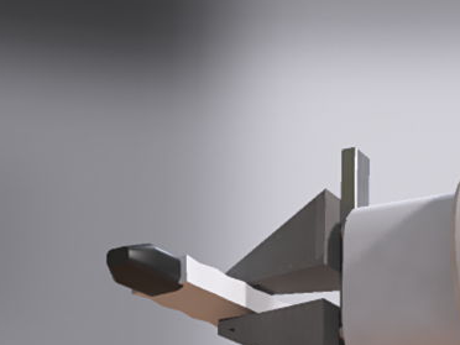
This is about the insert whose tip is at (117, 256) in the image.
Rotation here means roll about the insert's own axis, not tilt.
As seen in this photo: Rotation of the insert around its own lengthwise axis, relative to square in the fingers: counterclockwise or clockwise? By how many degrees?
counterclockwise, 4.7°
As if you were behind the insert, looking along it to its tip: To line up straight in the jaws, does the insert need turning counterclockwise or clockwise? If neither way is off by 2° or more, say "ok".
counterclockwise
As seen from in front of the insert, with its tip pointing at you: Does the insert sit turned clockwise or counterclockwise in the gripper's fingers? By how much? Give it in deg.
counterclockwise, 4.7°
